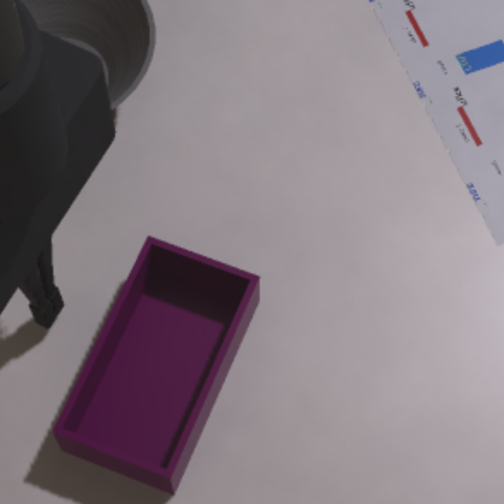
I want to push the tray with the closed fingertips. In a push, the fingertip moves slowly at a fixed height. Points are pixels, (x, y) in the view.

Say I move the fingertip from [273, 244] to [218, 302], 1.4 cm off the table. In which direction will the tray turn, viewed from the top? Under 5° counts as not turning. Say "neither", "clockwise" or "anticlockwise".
neither
